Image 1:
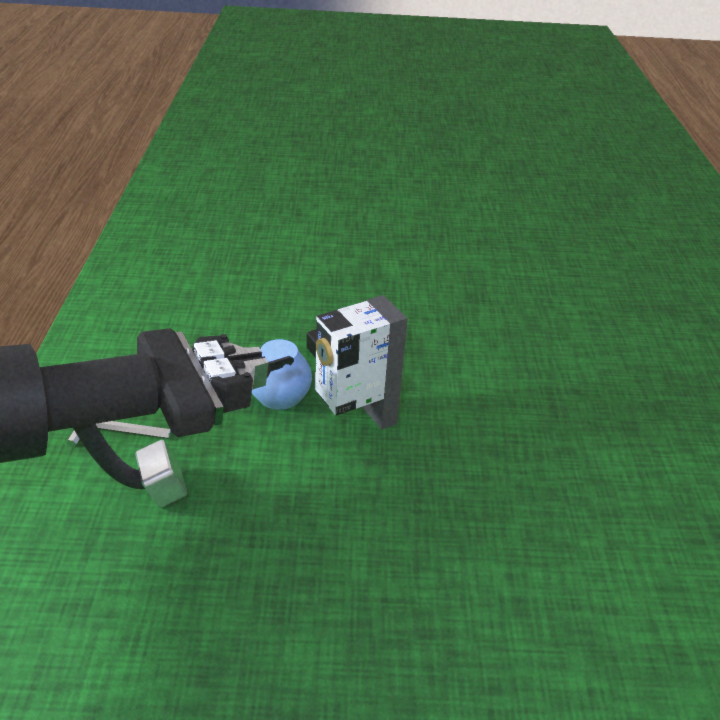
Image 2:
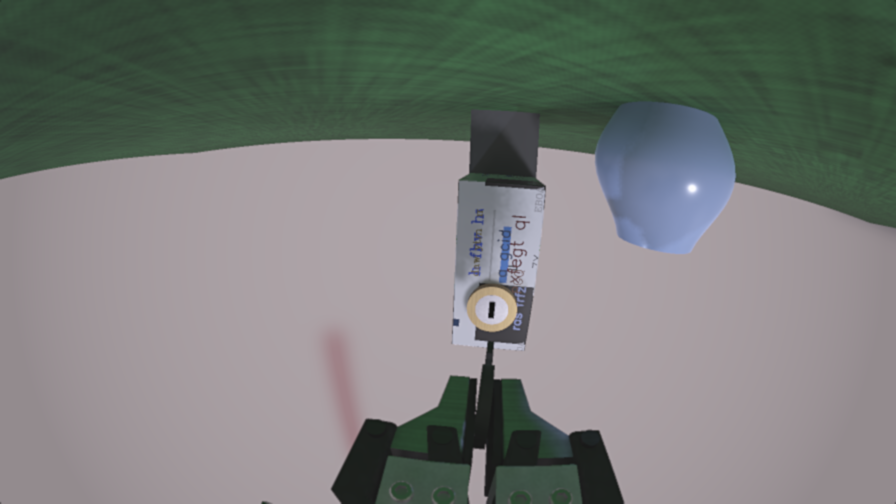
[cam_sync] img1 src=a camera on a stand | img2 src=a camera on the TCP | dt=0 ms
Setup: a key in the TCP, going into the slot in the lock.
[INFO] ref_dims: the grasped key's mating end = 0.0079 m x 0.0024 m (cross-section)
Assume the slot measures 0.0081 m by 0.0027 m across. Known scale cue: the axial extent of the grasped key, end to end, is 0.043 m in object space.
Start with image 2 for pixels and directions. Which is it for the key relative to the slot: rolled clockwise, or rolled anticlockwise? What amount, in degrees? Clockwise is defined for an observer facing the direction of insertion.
anticlockwise, 1 deg

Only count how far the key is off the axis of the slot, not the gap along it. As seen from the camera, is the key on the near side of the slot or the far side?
far

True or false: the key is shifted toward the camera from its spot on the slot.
False

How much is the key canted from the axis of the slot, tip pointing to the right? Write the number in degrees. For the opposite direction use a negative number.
0

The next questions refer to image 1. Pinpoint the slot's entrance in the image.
(322, 352)

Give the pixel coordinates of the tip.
(293, 359)

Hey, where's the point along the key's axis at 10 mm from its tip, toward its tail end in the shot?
(281, 363)

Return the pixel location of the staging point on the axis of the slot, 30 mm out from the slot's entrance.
(286, 364)

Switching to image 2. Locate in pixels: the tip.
(490, 345)

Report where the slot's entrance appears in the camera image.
(491, 310)

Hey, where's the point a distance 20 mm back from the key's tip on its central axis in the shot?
(486, 381)

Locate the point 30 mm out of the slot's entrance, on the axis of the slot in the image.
(487, 351)

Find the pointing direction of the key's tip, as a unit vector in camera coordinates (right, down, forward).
[0.17, -0.30, 0.94]

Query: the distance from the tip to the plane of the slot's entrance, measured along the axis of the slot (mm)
24.1 mm

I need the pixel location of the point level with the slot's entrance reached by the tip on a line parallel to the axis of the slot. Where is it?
(493, 313)

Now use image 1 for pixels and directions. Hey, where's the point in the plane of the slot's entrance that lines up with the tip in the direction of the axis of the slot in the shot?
(321, 350)

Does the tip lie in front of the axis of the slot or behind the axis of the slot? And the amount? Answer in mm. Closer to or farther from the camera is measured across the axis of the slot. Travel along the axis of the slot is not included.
in front, 0.3 mm
